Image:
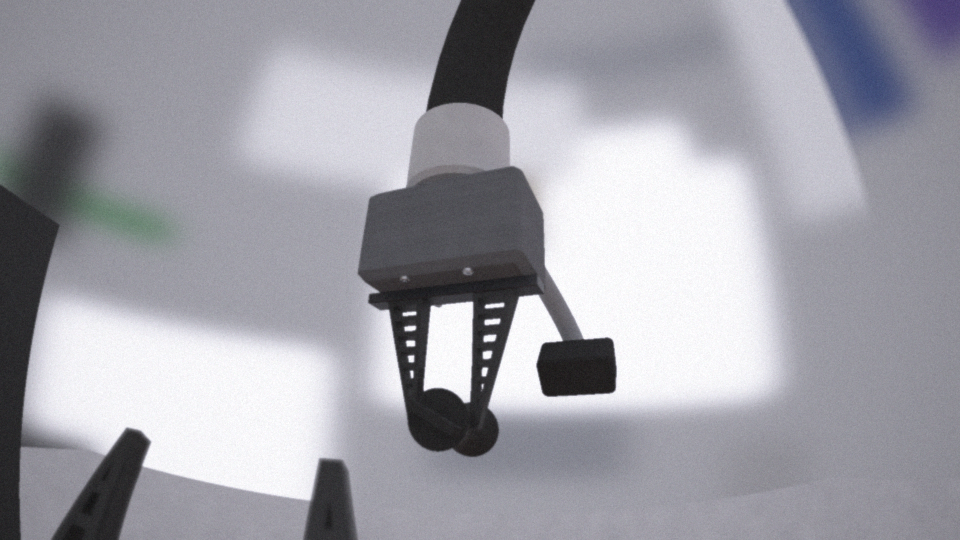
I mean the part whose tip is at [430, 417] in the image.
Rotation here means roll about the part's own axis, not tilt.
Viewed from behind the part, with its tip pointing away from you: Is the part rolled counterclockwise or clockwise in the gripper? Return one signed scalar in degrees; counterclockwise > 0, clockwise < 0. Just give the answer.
28

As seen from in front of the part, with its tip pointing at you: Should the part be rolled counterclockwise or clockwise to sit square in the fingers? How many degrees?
Counterclockwise, 28 degrees
